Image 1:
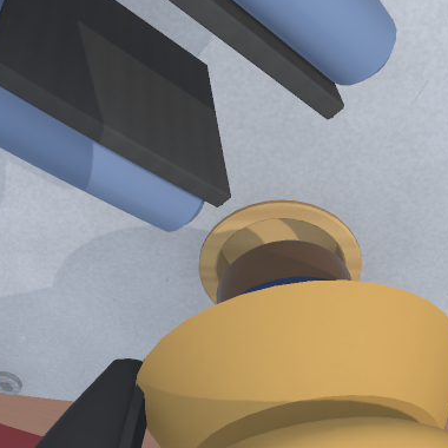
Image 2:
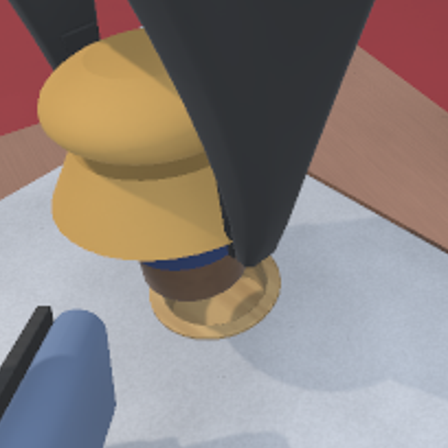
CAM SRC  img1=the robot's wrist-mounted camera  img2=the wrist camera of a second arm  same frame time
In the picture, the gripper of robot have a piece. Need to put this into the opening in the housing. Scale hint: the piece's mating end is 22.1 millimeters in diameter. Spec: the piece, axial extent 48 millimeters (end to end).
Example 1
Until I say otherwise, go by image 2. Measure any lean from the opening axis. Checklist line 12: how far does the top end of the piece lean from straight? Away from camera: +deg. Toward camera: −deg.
6°
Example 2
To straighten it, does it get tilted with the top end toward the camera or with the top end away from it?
Top toward
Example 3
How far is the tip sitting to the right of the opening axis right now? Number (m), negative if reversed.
-0.003
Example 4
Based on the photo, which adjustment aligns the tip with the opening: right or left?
Right
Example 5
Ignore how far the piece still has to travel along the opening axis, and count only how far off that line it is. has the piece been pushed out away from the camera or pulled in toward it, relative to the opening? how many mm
pulled in toward the camera, 2 mm
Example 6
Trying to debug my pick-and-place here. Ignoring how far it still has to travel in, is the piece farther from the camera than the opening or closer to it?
Closer
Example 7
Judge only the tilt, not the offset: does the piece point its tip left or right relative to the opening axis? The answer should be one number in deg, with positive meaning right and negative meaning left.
0
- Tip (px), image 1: (283, 289)
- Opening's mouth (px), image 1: (280, 272)
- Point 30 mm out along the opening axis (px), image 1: (285, 403)
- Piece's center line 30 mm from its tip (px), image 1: (311, 444)
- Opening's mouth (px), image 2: (215, 282)
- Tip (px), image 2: (197, 265)
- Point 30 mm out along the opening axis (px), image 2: (193, 183)
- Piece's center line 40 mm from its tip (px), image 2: (155, 96)
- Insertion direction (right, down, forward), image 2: [0.01, 0.68, 0.73]
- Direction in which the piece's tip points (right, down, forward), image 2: [0.04, 0.75, 0.66]
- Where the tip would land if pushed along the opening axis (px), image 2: (203, 290)
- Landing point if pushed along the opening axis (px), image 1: (282, 257)
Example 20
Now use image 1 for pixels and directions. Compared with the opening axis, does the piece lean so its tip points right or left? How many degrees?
Left, 5°
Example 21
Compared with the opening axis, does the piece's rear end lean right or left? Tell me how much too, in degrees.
Right, 5°
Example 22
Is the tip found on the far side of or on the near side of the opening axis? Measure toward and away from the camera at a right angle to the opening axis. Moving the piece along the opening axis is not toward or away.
Near side
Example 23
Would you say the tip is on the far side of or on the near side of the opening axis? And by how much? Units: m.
Near side, 0.003 m
